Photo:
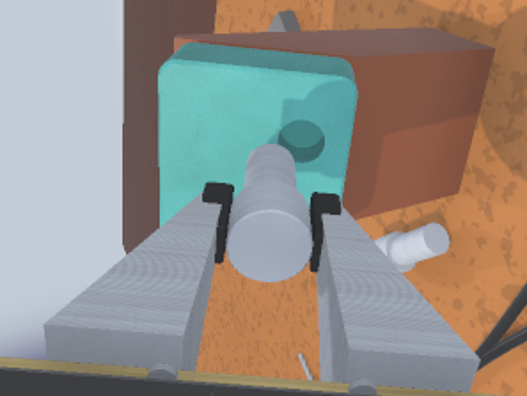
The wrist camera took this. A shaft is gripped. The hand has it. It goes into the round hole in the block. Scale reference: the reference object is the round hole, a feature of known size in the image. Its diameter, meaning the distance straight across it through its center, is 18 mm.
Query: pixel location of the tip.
(270, 165)
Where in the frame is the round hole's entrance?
(301, 141)
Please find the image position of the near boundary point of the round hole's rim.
(304, 120)
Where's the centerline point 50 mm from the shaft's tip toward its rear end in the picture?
(269, 247)
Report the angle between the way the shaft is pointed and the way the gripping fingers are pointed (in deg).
2°
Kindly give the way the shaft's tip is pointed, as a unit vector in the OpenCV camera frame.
[-0.04, -0.42, 0.91]
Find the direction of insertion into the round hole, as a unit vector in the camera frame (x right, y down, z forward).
[0.04, -0.41, 0.91]
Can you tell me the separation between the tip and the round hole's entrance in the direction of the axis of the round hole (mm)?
11.2 mm
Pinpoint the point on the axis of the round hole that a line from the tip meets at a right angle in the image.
(300, 154)
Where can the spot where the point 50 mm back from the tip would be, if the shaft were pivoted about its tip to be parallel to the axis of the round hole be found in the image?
(255, 245)
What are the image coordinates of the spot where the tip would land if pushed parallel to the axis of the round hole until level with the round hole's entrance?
(273, 152)
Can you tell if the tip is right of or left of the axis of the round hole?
left
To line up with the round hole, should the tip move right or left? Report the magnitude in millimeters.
right, 10.2 mm
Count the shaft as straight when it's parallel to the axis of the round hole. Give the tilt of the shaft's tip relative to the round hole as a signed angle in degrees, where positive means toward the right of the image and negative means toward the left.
-4°
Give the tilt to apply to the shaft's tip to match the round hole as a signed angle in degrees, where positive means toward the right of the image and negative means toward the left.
+4°
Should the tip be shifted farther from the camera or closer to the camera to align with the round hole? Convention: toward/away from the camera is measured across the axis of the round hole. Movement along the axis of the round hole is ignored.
closer
